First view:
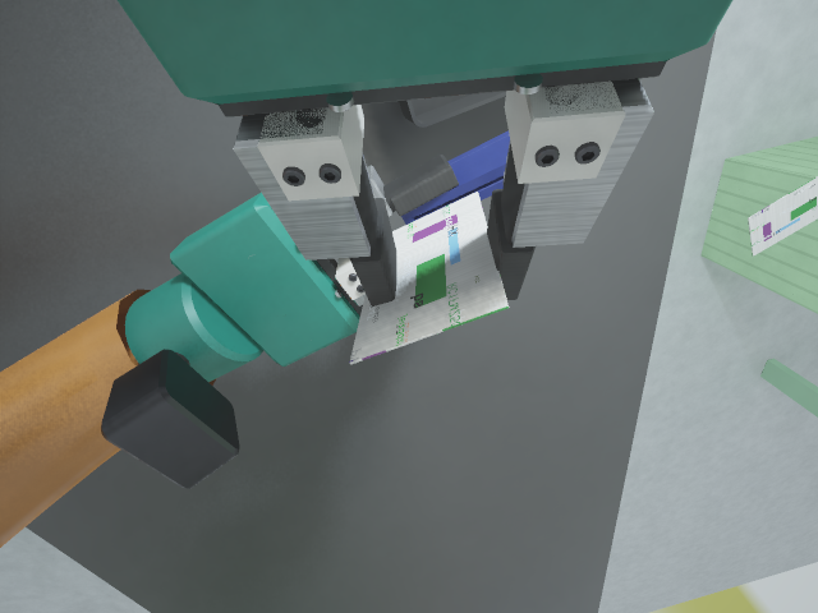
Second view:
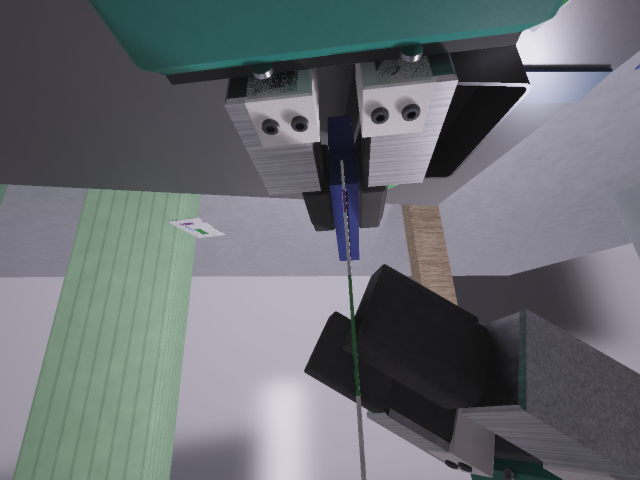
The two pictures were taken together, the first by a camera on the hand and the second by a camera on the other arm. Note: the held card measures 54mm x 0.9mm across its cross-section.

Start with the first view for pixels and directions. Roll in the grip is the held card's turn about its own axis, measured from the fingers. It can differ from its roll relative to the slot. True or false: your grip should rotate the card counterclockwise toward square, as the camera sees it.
False
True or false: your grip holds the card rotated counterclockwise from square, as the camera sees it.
True
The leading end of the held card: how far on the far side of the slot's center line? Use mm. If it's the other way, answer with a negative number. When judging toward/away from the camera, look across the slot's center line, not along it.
7
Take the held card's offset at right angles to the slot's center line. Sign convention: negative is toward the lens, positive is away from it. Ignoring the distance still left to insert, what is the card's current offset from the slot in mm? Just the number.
7
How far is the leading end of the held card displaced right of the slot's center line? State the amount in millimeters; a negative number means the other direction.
-19
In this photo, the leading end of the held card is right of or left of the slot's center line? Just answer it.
Left
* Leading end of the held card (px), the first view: (426, 216)
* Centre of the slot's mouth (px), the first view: (464, 195)
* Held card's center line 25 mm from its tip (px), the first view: (425, 241)
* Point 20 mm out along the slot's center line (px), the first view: (468, 213)
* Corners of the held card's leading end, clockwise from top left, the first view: (380, 236), (474, 192), (475, 194), (381, 238)
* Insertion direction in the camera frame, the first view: [0.04, -0.61, 0.80]
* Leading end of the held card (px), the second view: (345, 208)
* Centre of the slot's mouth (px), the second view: (347, 229)
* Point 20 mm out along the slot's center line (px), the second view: (349, 267)
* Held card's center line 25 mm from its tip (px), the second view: (349, 261)
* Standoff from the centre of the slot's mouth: 3 mm
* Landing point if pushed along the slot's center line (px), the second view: (345, 203)
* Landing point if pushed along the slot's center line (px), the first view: (426, 214)
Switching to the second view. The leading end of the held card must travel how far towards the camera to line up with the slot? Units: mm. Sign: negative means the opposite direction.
-20
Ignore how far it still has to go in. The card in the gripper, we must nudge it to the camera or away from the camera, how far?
Away from the camera, 20 mm.
